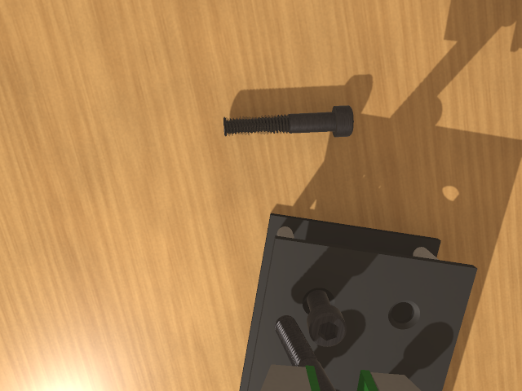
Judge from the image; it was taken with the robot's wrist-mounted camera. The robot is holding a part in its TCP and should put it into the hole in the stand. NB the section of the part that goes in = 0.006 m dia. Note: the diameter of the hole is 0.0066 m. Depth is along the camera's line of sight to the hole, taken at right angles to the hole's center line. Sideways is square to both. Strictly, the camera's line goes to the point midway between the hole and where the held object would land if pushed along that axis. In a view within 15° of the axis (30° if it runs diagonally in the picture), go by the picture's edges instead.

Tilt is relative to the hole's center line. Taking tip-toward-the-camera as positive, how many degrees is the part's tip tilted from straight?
5 degrees
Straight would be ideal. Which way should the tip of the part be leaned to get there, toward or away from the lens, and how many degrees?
Away from the lens, 5°
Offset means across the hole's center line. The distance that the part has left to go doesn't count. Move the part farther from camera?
Yes
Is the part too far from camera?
No
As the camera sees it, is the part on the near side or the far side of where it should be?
the near side
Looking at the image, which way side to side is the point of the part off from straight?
Left
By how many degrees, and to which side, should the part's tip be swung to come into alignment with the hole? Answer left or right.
10 degrees, right
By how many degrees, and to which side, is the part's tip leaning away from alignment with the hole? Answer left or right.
10 degrees, left
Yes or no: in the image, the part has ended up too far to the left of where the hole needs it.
Yes
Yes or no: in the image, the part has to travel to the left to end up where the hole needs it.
No
